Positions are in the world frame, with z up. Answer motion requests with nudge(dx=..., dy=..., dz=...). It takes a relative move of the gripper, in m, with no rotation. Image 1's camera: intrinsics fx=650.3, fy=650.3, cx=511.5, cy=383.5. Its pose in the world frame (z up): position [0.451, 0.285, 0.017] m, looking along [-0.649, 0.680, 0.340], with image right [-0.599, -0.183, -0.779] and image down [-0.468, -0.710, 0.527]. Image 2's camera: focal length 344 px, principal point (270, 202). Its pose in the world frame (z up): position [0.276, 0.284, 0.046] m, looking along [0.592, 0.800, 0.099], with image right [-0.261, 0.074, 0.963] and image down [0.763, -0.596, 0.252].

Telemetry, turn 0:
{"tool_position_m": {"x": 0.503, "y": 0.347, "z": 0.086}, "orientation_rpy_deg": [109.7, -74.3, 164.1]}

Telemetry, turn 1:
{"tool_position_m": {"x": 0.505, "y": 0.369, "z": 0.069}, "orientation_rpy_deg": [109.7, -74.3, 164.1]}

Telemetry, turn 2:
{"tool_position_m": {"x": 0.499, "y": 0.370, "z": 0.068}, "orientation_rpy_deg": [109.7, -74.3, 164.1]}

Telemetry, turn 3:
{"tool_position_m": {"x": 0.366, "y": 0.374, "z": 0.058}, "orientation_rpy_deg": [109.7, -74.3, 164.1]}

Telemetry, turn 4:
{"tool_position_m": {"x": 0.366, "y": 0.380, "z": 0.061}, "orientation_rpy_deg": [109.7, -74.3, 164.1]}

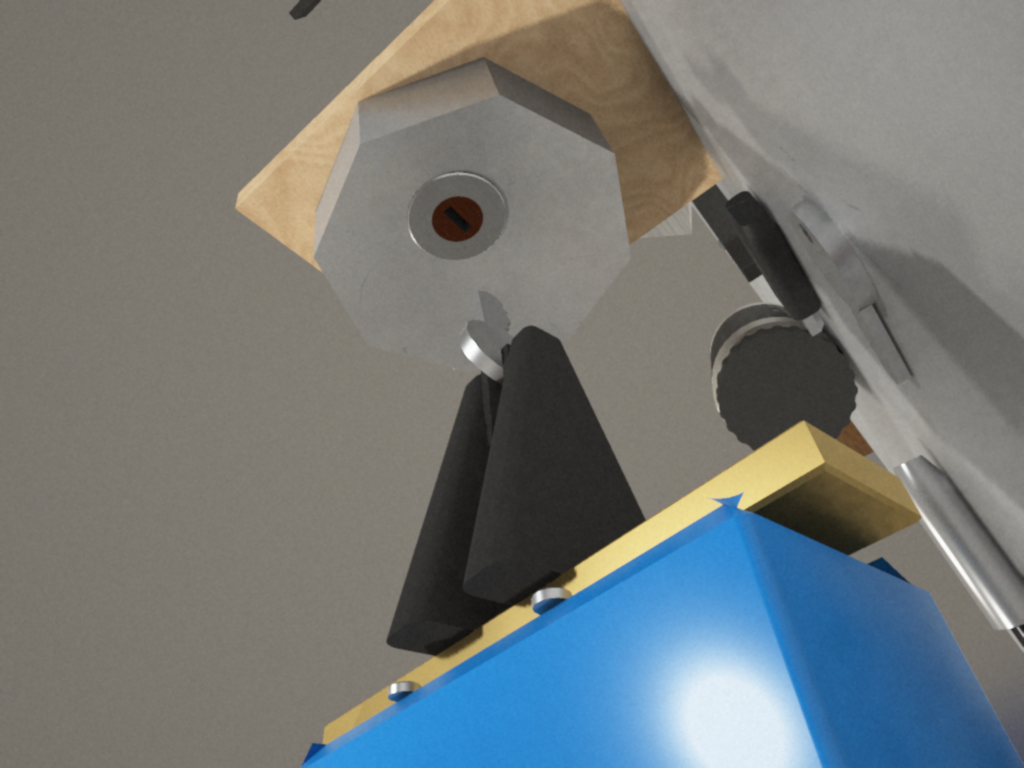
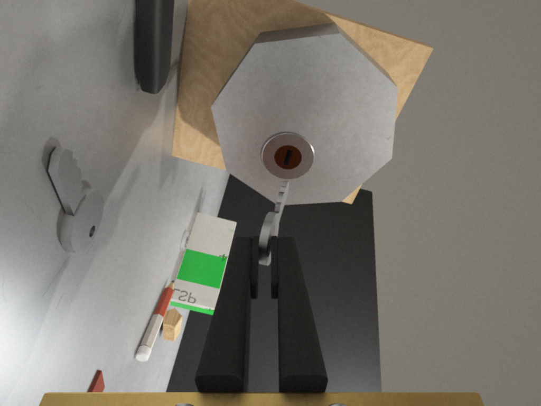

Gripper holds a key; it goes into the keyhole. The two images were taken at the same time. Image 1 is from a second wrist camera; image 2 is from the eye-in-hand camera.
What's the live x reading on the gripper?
0.366
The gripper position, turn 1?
{"x": 0.505, "y": 0.369, "z": 0.069}
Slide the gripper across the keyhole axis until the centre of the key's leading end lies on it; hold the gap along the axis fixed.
nudge(dx=0.005, dy=0.000, dz=0.001)
